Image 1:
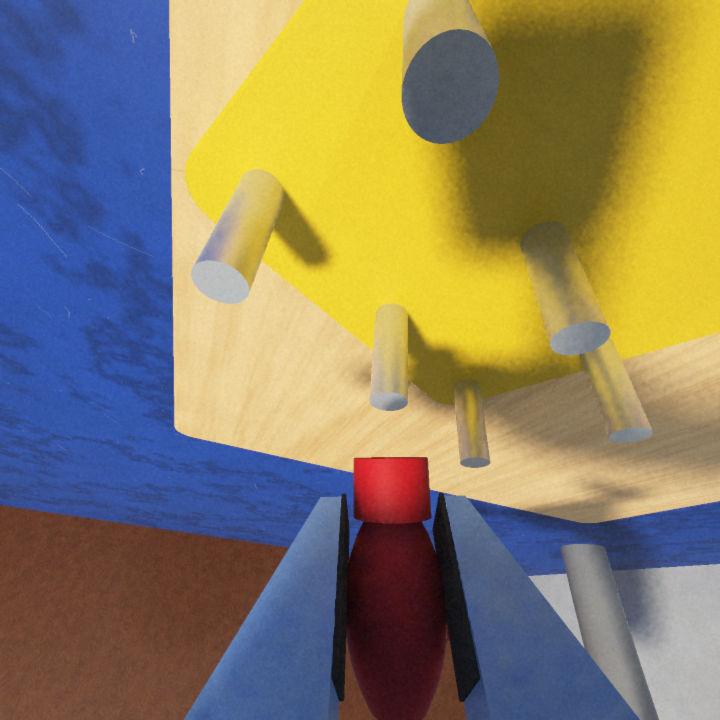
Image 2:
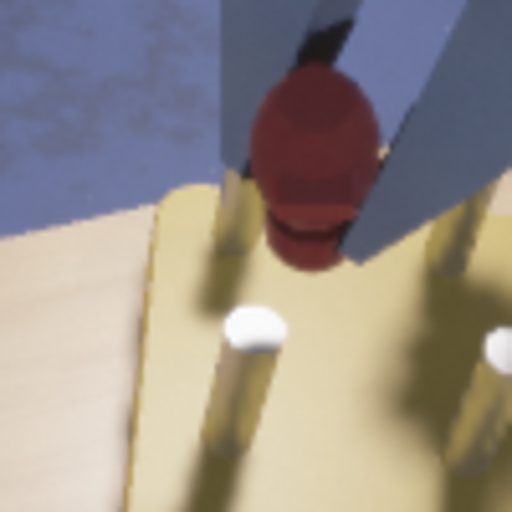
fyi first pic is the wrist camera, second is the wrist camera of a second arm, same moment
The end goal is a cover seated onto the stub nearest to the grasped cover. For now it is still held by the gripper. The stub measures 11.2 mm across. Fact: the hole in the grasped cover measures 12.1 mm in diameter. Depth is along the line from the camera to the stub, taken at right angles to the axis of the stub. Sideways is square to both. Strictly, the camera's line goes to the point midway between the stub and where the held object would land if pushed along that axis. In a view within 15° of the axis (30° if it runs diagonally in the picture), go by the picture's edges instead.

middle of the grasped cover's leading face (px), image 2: (312, 229)

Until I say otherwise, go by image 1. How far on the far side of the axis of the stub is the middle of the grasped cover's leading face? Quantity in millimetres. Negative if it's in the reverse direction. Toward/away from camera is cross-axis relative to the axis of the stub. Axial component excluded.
-10.2

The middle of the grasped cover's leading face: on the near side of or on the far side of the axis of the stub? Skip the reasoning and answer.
near side
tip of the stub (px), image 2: (255, 329)
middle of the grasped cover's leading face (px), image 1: (390, 457)
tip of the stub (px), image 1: (388, 401)
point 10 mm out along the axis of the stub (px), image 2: (264, 295)
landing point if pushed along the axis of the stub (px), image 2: (292, 302)

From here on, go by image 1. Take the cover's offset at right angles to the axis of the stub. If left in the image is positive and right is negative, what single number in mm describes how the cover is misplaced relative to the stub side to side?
-0.9 mm

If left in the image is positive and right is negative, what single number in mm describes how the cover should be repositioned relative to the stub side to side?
+0.9 mm
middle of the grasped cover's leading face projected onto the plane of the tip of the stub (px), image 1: (392, 383)
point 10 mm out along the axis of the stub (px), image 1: (387, 433)

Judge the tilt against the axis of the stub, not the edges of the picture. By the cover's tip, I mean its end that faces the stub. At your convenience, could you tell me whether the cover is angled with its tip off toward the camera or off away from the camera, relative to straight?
Toward

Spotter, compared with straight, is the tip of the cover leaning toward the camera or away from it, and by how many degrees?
Toward the camera, 21°
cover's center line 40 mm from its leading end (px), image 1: (396, 661)

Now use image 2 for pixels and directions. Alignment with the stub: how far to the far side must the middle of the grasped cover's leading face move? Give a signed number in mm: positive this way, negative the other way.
-8.7
